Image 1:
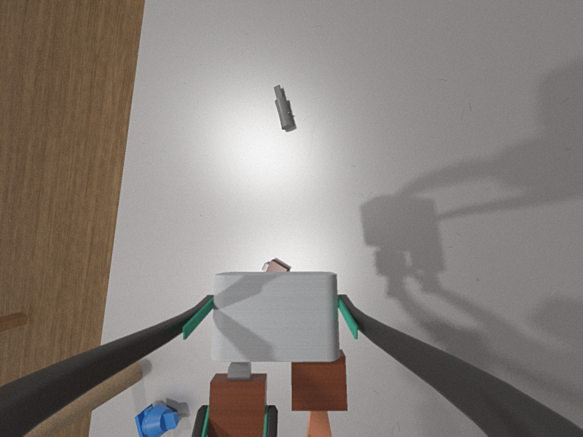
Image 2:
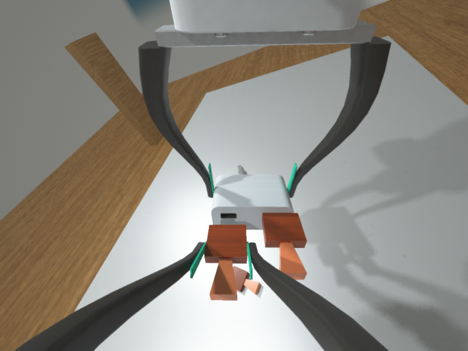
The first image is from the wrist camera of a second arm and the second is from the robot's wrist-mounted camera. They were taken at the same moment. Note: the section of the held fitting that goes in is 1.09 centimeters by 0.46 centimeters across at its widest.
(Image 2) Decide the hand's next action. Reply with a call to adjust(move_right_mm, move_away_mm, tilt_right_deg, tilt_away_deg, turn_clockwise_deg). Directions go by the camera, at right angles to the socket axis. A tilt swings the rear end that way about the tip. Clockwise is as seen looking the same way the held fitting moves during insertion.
adjust(0.0, 0.0, 0, 0, 0)
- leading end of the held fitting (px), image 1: (240, 362)
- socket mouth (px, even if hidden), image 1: (240, 352)
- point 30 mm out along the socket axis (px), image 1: (238, 418)
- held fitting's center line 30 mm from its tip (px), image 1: (237, 429)
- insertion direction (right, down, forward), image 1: [0.00, -0.99, 0.17]
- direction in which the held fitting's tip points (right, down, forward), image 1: [0.00, -0.99, 0.17]
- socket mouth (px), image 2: (228, 215)
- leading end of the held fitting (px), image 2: (228, 220)
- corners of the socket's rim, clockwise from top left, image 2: (220, 213), (236, 213), (236, 218), (220, 218)
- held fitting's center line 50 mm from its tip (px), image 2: (223, 293)
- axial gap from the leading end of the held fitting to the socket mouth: 4.5 mm
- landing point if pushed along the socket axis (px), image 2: (228, 215)
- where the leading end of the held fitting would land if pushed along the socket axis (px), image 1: (240, 352)

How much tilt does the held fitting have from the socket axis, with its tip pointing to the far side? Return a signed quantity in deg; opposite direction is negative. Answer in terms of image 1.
0

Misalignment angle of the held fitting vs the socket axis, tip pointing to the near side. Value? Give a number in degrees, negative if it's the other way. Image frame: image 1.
0
